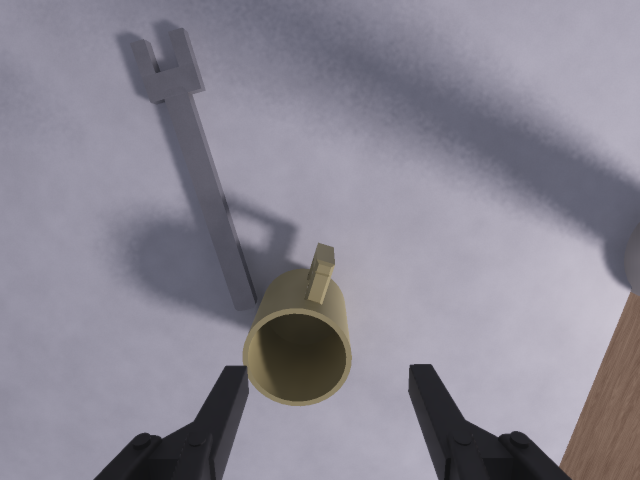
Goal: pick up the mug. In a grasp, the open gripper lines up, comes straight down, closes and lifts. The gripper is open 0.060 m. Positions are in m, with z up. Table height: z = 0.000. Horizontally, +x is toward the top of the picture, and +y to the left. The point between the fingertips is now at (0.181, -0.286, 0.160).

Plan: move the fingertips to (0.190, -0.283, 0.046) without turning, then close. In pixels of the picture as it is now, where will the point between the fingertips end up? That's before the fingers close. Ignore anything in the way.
(321, 262)

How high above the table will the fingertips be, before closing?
0.046 m

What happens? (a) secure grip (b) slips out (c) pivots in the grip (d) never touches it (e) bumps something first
a

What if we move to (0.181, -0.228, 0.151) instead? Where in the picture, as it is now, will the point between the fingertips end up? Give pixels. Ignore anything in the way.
(181, 364)

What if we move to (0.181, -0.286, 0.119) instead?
(327, 328)

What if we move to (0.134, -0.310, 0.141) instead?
(380, 446)

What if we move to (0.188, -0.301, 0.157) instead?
(366, 359)
